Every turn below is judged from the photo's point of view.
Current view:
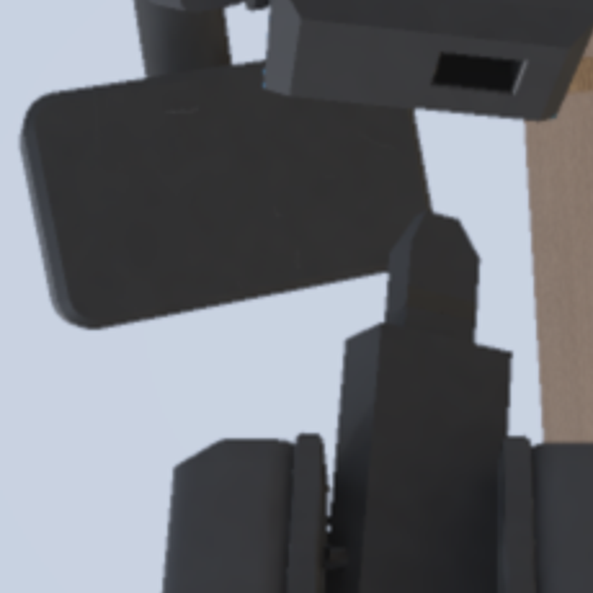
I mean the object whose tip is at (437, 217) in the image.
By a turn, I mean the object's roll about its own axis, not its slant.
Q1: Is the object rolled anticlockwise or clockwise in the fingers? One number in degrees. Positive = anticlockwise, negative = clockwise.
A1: -29
